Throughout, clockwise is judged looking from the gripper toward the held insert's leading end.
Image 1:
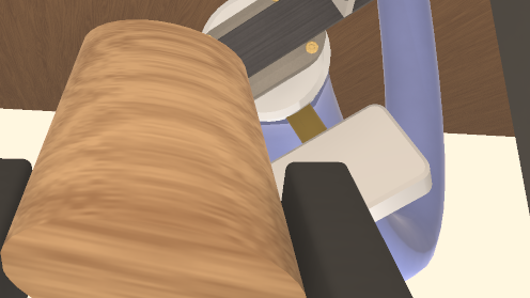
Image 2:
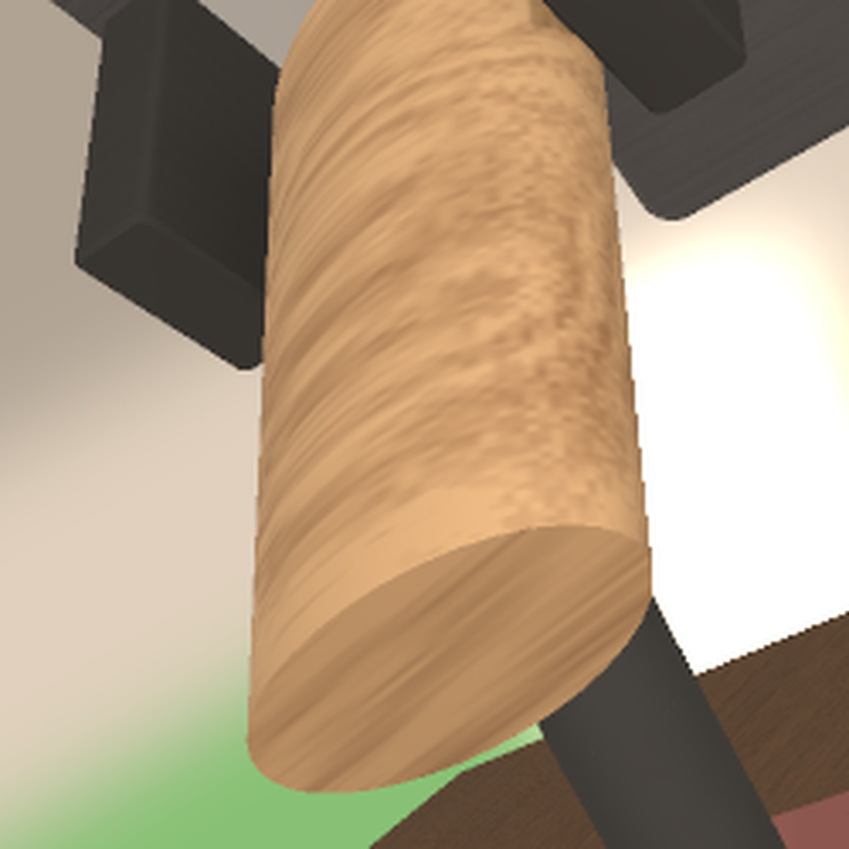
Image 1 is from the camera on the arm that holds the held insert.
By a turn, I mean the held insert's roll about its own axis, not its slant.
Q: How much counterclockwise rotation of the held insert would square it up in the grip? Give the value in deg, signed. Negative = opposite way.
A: +12.8
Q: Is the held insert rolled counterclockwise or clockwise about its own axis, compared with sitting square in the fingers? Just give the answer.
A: Clockwise
